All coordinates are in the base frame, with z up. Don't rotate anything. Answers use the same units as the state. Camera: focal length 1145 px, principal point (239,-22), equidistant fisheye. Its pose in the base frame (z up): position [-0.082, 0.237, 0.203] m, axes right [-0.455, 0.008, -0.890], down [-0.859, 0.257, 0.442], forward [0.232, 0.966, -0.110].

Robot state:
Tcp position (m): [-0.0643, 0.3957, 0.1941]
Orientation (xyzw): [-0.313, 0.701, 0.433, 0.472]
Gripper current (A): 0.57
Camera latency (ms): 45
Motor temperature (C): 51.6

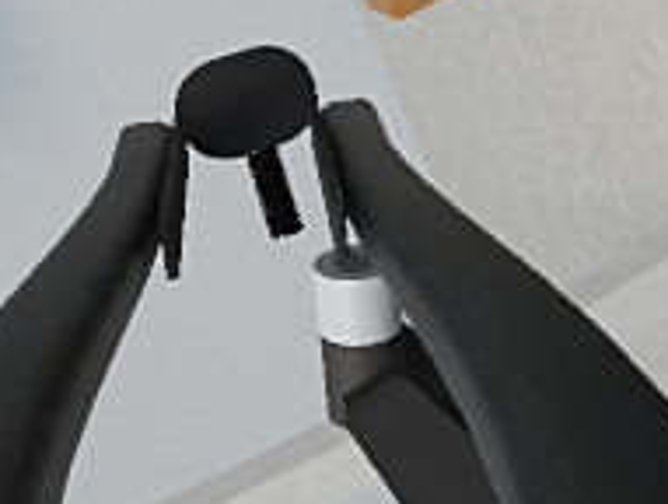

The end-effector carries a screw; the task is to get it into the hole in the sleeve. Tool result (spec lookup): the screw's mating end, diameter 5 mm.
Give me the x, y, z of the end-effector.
[-0.0643, 0.3957, 0.1941]

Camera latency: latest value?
45 ms

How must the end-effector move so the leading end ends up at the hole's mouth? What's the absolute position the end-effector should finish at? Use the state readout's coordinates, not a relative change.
[-0.0720, 0.3929, 0.1879]
